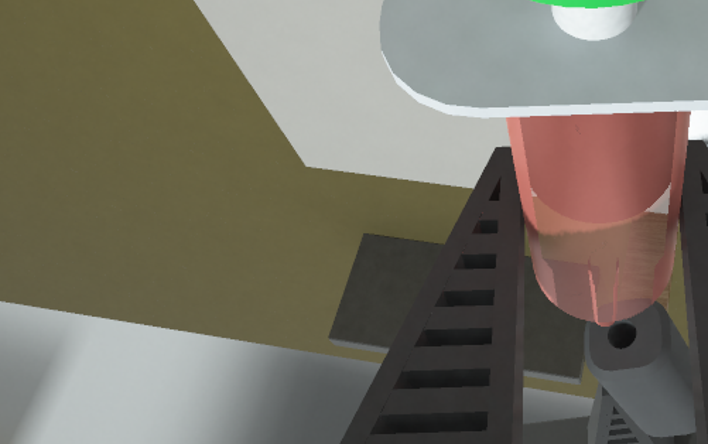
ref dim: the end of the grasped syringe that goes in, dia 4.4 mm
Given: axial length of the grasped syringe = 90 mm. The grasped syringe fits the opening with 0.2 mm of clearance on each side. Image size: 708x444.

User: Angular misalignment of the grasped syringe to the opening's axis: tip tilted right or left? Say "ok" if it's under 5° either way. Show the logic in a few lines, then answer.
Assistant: Tip at [605, 316]
50 mm back along its center line: [599, 151]
If it were straight, that would be at [481, 149]
The difference has a component of 114.4 px right
At about 8.29 px/mm, that's 114.4 / 8.29 = 13.8 mm
Its back end leans asin(13.8 / 50) = 16° that way, so its tip points left
Final answer: Left
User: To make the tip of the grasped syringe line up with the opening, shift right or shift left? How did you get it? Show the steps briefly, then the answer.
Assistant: Tip at [605, 316], opening at [622, 334]
Gap along the axis ≈ 2.7 mm
Pushed straight in, it lands at [610, 322]
Its miss has a component of 11.7 px left
Scale that way ≈ 6.06 px/mm
Offset = 11.7 / 6.06 = 1.9 mm
Final answer: Right
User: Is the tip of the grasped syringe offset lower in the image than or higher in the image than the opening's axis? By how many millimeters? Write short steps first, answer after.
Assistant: Tip at [605, 316], opening at [622, 334]
Gap along the axis ≈ 2.7 mm
Pushed straight in, it lands at [610, 322]
Its miss has a component of 13.0 px up in the image
Scale that way ≈ 6.0 px/mm
Offset = 13.0 / 6.0 = 2.2 mm
Final answer: 2.2 mm higher
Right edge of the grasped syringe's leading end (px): [616, 315]
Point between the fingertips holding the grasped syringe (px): [599, 152]
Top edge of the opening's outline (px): [621, 319]
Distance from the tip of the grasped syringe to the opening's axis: 2.9 mm
